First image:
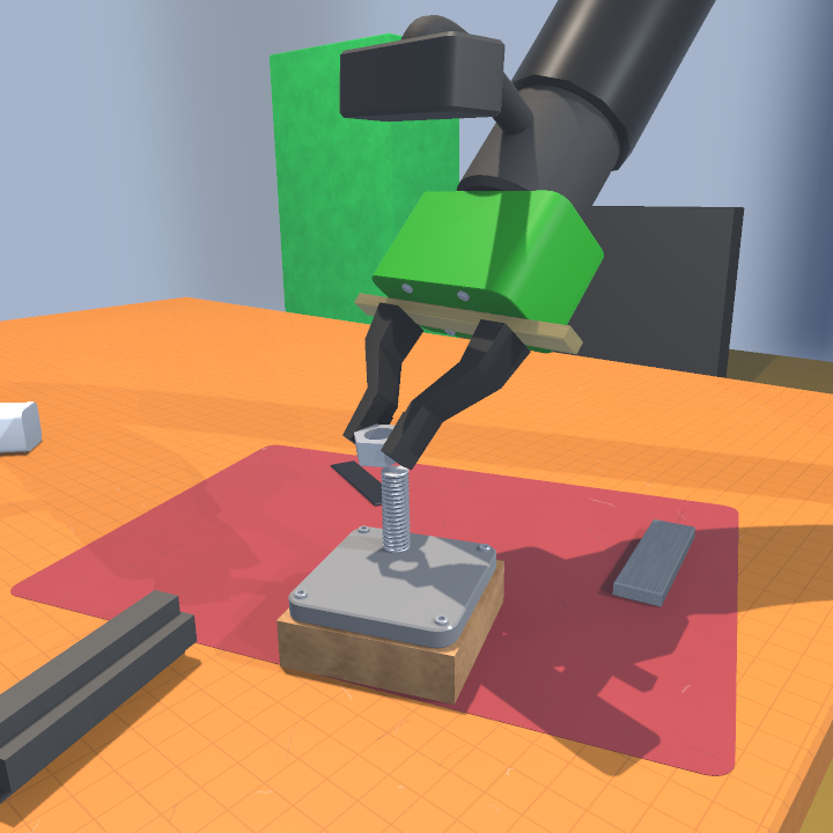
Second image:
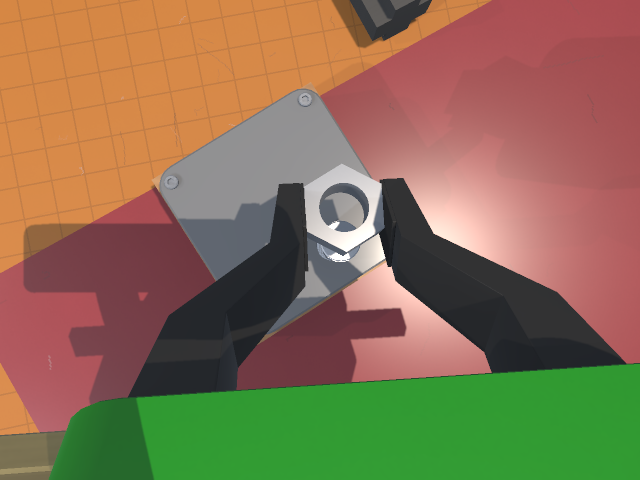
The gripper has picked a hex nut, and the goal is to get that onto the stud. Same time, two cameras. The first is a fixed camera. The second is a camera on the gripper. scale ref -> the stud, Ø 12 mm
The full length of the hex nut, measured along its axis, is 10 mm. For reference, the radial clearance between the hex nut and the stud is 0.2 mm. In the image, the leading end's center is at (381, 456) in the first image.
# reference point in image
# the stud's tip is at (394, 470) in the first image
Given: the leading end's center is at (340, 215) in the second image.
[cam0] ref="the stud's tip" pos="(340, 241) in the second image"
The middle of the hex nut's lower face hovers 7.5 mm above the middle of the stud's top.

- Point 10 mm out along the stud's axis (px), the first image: (394, 447)
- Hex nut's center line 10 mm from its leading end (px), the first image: (379, 434)
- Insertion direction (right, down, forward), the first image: [0.01, 0.96, 0.29]
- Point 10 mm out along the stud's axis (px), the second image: (343, 239)
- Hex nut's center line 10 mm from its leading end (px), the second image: (344, 207)
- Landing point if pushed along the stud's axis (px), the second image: (338, 217)
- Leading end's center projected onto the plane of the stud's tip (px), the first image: (382, 474)

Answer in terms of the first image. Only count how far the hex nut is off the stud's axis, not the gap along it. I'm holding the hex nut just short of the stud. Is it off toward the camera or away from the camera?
It's off toward the camera.

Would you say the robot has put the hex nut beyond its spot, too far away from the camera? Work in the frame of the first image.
No

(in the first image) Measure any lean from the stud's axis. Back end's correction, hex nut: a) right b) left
a

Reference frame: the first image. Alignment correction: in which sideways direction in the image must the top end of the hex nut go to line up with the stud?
Right

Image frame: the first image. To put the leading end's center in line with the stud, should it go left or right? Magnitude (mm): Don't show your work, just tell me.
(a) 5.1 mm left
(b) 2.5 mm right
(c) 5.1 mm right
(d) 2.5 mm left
c

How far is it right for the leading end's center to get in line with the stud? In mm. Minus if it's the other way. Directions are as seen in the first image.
+5.1

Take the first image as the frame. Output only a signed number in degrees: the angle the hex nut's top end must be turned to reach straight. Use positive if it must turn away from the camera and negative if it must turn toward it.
4

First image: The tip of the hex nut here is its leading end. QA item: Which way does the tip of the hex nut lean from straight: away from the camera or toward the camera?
The tip leans 4° away from the camera.
